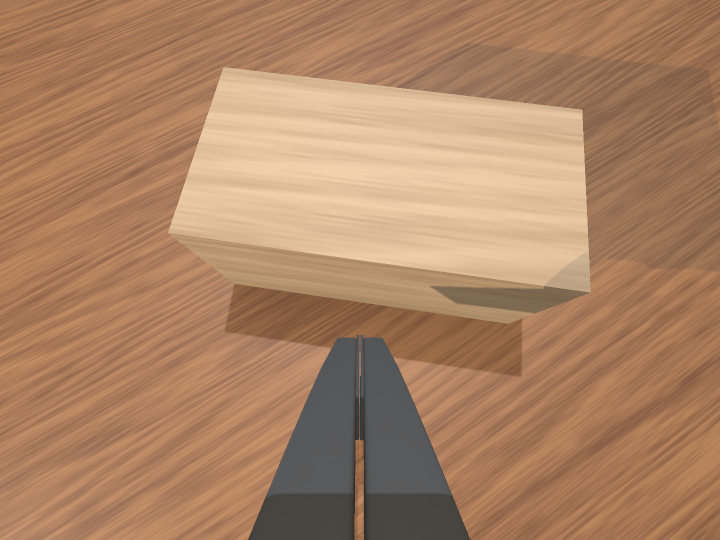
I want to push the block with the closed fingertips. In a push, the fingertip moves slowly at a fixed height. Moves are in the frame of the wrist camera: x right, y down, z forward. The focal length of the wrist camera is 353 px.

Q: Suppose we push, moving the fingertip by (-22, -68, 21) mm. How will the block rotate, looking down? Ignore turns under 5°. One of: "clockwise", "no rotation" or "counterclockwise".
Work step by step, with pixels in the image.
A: The push goes from (359, 355) to (294, 134).
In the image, it goes mostly up.
The center of mass is at (381, 209). Projected to the push's height, it's at (385, 181).
The push's line passes left of the center of mass.
Pushing up, left of the center of mass, turns it clockwise.
Answer: clockwise
